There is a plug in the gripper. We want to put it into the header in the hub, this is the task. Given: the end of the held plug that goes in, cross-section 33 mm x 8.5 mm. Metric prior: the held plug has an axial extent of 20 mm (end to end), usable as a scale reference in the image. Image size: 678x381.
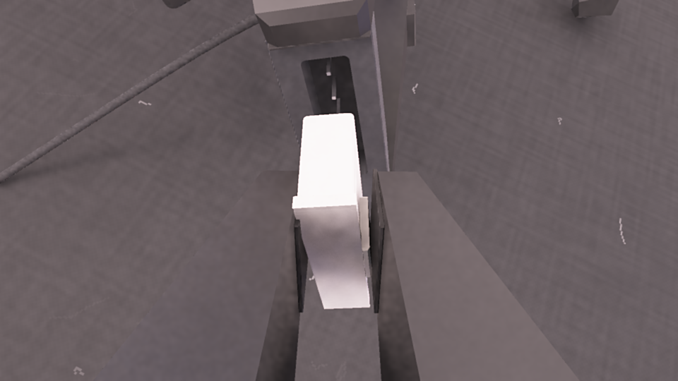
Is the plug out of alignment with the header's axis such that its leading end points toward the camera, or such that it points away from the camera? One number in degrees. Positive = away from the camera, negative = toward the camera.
0

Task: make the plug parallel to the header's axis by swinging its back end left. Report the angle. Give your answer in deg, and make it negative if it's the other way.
0

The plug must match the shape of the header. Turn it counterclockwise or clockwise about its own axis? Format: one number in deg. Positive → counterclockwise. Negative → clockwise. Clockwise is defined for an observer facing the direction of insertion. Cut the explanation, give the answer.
3

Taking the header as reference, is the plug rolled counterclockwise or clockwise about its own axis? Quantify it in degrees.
clockwise, 3 deg

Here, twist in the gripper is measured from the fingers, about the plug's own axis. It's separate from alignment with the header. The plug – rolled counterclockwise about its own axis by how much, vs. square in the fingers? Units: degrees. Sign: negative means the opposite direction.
6

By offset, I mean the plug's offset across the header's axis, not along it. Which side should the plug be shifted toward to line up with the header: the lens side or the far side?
the lens side

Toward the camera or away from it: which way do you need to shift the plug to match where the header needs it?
Toward

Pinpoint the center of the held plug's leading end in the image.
(338, 176)

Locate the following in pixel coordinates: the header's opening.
(338, 125)

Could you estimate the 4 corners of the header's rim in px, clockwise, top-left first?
(299, 61), (348, 55), (368, 174), (330, 177)

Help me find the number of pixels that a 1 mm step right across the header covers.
4.8

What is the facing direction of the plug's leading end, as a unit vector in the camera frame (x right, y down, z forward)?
[0.00, -0.79, 0.62]

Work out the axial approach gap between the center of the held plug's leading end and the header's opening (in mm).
12 mm

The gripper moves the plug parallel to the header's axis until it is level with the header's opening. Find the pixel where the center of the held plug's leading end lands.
(338, 133)

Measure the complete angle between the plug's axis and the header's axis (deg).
0 deg
